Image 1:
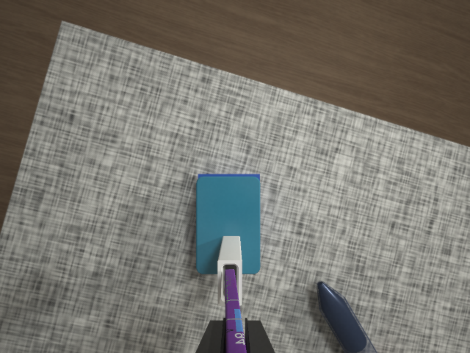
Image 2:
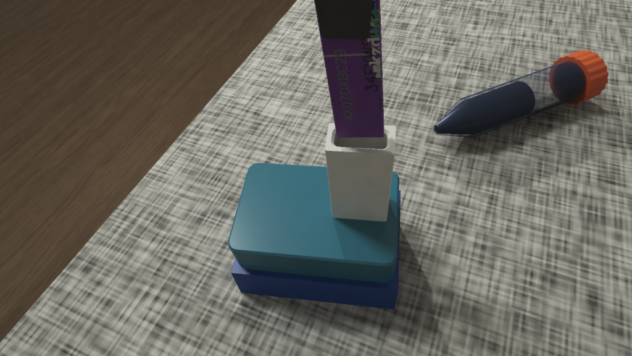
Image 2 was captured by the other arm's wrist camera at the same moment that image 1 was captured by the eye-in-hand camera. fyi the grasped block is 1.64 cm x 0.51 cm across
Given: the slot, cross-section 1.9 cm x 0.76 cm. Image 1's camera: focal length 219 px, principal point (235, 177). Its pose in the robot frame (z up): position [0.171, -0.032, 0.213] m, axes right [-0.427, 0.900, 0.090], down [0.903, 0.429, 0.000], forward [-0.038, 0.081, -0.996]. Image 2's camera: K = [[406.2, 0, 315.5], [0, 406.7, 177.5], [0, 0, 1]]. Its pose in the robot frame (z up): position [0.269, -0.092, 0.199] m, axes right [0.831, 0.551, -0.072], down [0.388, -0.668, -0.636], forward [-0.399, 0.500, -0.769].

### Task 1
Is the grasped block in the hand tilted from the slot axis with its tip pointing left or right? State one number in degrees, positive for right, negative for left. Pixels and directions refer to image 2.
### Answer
4
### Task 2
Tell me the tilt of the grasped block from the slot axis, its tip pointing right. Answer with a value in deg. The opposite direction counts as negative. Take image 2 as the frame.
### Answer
4
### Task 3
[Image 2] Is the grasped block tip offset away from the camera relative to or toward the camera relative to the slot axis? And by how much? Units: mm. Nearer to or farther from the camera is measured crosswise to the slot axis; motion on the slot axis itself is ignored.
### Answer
0.0 mm
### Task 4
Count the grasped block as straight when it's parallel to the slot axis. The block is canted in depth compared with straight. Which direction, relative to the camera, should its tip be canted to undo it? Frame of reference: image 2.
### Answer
Away from the camera
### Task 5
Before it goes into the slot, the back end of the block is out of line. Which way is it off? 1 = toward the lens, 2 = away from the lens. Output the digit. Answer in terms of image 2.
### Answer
2
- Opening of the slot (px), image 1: (229, 282)
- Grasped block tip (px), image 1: (229, 285)
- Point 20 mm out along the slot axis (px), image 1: (228, 304)
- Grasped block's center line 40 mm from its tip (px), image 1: (233, 333)
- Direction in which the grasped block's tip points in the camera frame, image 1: [-0.05, 0.08, 1.00]
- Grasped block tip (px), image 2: (360, 132)
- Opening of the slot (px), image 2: (360, 137)
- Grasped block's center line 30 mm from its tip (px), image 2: (353, 61)
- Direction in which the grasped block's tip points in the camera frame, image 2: [0.15, 0.61, 0.78]
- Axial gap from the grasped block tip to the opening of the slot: 2.9 mm
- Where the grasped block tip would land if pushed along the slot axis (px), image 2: (360, 137)
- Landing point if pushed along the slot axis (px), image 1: (229, 282)
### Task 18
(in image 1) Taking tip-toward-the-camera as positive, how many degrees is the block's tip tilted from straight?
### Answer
-5 degrees
